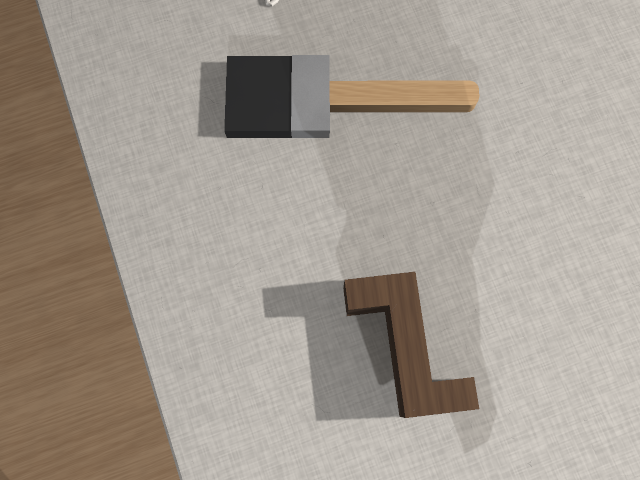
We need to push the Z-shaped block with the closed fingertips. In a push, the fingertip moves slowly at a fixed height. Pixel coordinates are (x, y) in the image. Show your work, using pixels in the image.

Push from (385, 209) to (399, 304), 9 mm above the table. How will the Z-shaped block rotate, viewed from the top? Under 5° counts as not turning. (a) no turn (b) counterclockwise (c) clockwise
Center of mass: (407, 345)
The line of the push goes through the center of mass.
That leaves almost no lever to turn it.
Answer: a
